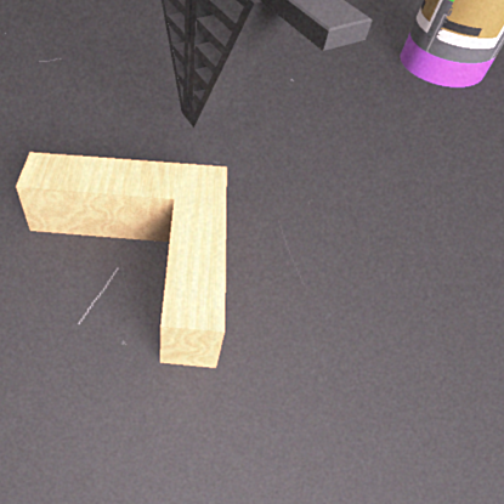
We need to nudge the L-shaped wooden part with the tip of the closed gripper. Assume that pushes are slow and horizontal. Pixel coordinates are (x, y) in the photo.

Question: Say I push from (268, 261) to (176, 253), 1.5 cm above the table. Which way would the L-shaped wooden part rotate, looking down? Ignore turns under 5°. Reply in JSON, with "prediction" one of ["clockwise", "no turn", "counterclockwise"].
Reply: {"prediction": "clockwise"}
